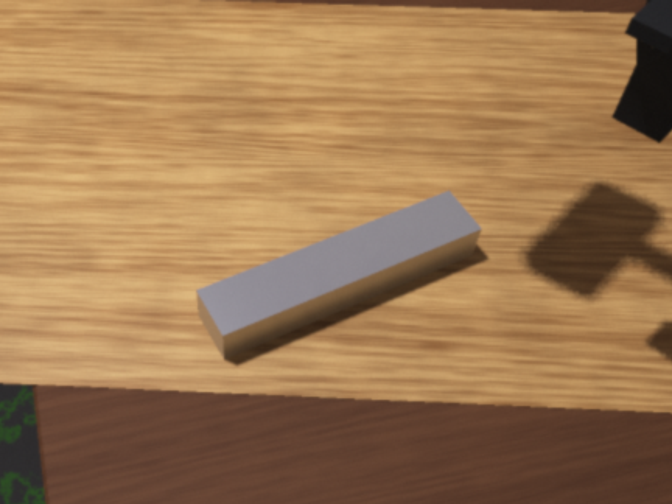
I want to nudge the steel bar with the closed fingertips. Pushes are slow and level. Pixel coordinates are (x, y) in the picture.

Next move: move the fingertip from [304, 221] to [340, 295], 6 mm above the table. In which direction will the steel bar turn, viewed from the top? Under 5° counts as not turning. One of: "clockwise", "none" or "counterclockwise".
counterclockwise
